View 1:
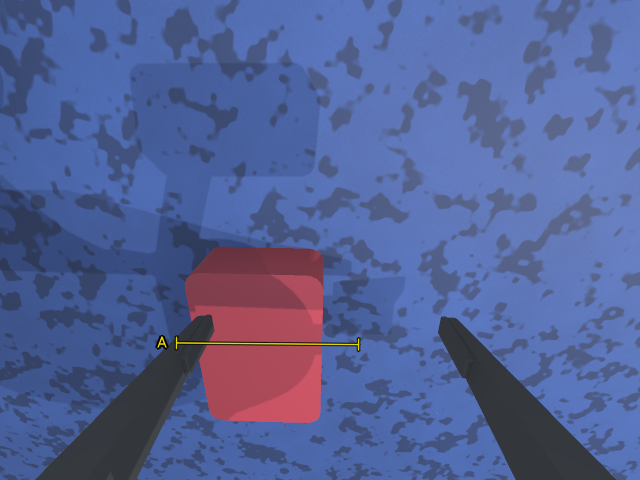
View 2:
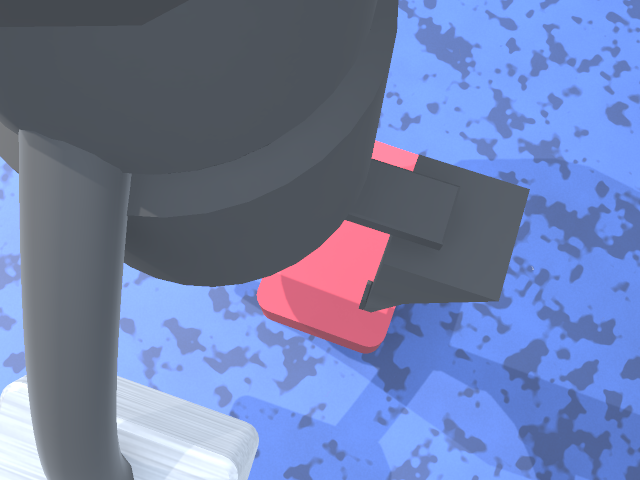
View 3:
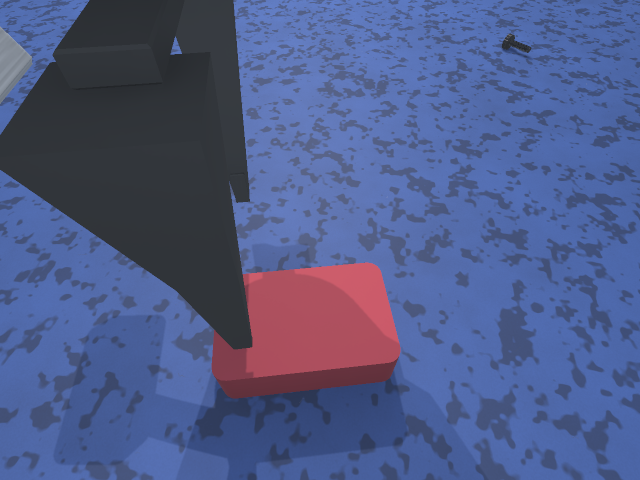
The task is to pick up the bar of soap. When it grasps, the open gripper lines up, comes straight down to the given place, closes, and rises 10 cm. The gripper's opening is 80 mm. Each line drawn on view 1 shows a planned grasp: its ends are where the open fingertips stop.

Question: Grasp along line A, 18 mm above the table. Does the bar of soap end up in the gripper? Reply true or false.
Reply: true

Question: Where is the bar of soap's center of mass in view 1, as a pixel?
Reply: (265, 337)
